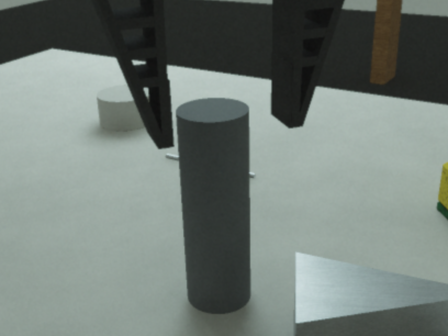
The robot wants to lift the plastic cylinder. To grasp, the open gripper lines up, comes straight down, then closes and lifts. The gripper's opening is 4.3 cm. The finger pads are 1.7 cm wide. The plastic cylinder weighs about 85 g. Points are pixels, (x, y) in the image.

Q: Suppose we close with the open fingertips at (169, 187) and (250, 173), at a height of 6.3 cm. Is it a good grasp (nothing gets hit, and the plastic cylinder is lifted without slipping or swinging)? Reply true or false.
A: true
